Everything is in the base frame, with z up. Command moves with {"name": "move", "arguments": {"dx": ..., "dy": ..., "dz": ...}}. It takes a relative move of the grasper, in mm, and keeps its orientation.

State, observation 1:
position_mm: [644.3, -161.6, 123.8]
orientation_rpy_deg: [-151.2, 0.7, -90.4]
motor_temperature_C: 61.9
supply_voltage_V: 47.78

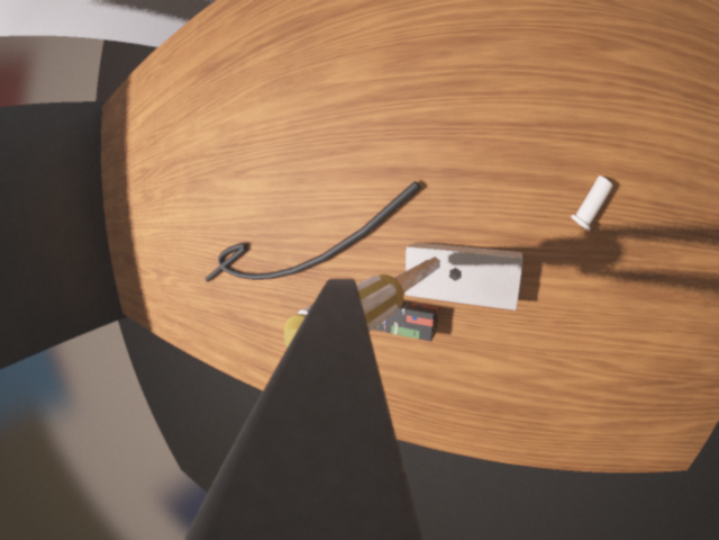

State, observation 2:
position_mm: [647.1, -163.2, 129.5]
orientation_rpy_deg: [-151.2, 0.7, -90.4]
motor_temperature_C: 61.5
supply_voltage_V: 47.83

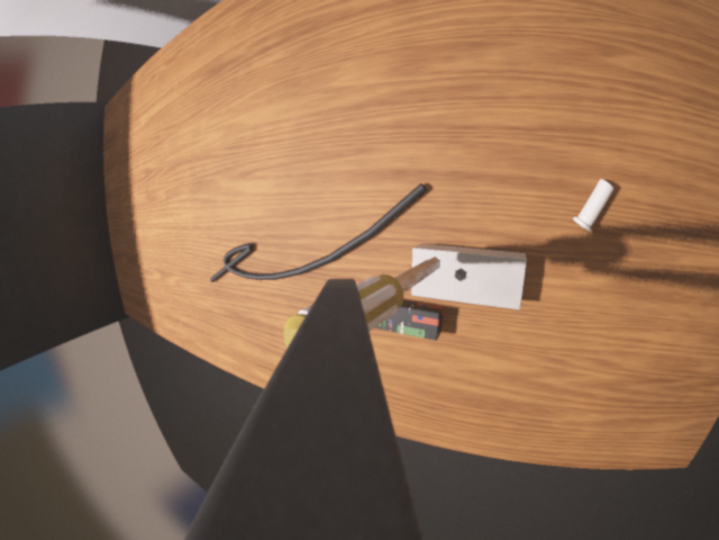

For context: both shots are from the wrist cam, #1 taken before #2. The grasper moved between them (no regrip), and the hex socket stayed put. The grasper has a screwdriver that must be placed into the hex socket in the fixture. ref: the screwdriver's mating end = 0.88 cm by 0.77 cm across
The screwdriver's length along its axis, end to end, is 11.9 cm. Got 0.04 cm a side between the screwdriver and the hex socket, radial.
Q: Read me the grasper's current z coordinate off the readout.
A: 129.5

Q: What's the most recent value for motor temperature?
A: 61.5 C

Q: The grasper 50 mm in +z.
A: {"name": "move", "arguments": {"dx": 0.0, "dy": 0.0, "dz": 50.0}}
